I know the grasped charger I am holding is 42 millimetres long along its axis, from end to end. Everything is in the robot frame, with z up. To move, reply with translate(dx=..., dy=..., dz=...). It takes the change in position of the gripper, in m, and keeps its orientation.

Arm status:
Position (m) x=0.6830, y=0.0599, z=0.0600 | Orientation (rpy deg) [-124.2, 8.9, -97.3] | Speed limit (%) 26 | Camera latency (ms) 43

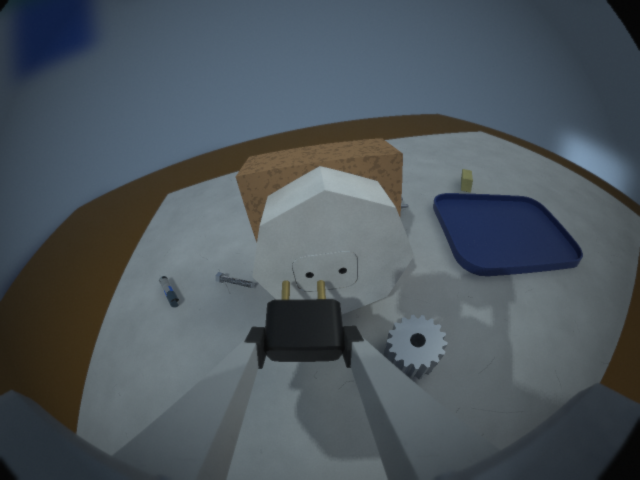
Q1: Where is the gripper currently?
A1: x=0.6830, y=0.0599, z=0.0600

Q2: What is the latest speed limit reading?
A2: 26%

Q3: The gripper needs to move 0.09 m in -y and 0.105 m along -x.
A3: translate(dx=-0.1050, dy=-0.0900, dz=0.0000)
